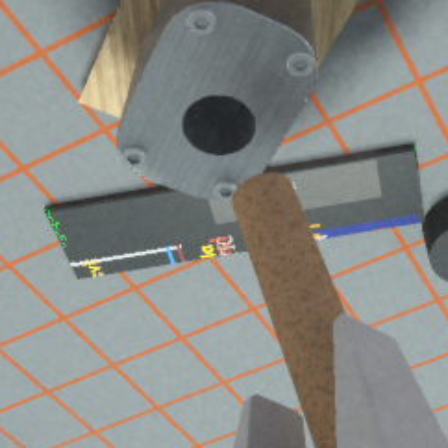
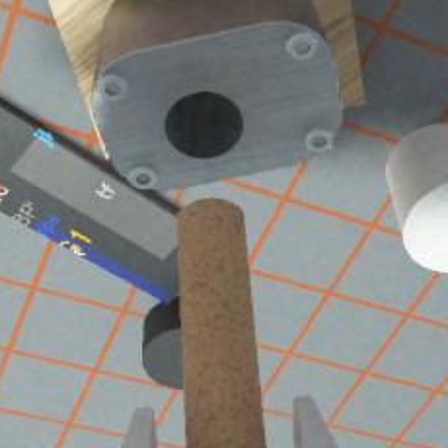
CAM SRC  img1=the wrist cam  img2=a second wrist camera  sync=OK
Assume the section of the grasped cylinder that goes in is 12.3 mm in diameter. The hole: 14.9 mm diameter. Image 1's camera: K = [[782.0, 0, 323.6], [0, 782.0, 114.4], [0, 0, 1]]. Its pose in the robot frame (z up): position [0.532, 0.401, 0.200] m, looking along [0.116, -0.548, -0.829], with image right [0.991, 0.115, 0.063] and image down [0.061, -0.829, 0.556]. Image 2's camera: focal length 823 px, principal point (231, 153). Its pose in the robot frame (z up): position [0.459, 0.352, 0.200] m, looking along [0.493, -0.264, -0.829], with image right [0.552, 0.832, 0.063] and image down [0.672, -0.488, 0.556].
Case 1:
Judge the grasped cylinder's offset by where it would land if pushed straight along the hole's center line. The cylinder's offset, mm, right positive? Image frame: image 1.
8.8 mm
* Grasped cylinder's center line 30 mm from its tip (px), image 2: (220, 372)
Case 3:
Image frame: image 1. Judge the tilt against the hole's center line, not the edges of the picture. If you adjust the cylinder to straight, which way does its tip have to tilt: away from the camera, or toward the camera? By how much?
Away from the camera, 11 degrees
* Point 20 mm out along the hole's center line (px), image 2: (208, 188)
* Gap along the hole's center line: 13.5 mm
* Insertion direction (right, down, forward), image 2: [-0.06, -0.56, 0.83]
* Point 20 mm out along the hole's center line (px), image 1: (213, 188)
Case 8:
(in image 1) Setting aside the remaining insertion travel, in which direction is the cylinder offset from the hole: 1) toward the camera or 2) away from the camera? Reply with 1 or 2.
2
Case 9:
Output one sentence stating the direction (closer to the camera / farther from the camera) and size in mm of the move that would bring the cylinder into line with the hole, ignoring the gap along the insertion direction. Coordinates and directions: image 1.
Move it 5.6 mm closer to the camera.
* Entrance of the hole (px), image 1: (219, 125)
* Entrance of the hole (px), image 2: (204, 126)
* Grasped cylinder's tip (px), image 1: (260, 191)
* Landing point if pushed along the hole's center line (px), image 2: (207, 171)
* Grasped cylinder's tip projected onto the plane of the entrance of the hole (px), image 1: (261, 149)
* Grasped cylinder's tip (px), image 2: (210, 213)
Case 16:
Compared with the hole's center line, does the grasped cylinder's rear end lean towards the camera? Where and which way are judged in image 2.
No
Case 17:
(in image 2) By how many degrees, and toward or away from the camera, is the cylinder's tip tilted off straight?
21 degrees, toward the camera.
